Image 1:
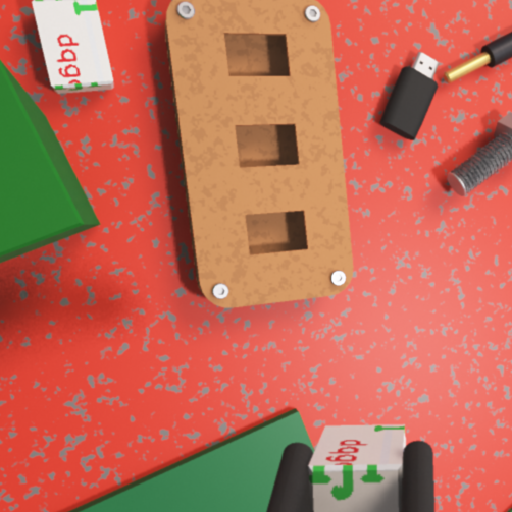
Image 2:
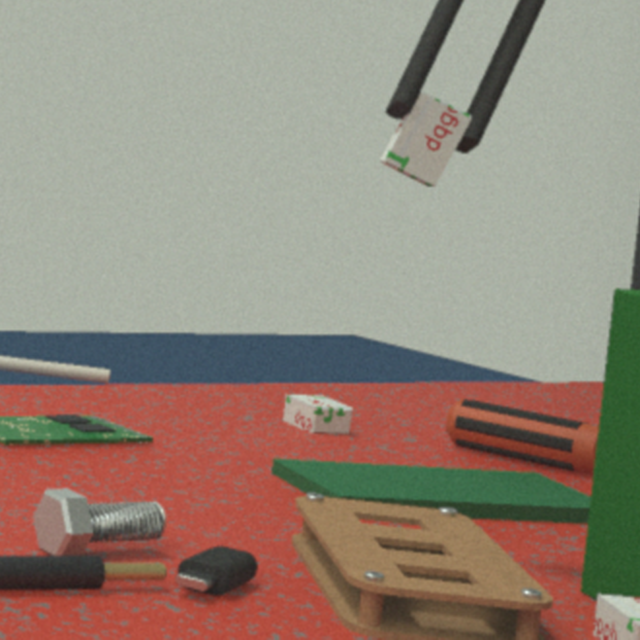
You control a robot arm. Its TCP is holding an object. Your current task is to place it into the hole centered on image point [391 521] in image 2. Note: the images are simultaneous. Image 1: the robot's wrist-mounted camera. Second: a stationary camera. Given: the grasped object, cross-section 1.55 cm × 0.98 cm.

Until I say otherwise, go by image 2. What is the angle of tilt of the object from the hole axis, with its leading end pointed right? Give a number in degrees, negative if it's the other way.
-21
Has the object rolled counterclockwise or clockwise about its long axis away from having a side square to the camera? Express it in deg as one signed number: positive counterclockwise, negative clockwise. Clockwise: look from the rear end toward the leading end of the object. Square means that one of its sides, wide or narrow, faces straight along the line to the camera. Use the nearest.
9
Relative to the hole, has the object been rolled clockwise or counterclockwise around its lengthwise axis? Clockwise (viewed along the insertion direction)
clockwise
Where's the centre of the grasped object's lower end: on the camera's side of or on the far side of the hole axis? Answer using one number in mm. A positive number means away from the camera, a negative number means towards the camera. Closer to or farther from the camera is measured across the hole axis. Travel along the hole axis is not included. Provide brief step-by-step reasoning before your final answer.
Leading end at (406, 175), hole at (391, 521)
Gap along the axis ≈ 89.5 mm
Pushed straight in, it lands at (372, 487)
Its miss has a component of 30.5 px away from the camera
Scale that way ≈ 0.74 px/mm
Offset = 30.5 / 0.74 = 41.2 mm
Final answer: 41.2
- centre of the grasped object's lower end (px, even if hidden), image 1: (366, 448)
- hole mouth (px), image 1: (277, 232)
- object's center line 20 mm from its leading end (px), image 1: (357, 487)
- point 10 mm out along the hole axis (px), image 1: (283, 232)
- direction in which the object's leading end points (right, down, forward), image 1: [-0.02, -0.16, 0.99]
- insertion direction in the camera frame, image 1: [-0.38, -0.12, 0.92]
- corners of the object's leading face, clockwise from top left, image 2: (381, 163), (386, 163), (431, 187), (426, 186)
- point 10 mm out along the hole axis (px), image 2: (395, 483)
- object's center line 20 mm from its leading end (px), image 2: (439, 112)
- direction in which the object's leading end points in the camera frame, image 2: [-0.46, 0.89, 0.04]
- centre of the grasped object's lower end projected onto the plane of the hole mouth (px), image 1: (280, 366)
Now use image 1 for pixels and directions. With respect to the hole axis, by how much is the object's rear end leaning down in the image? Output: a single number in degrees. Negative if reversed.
2
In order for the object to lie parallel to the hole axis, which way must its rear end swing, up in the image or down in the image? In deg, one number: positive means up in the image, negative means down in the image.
2
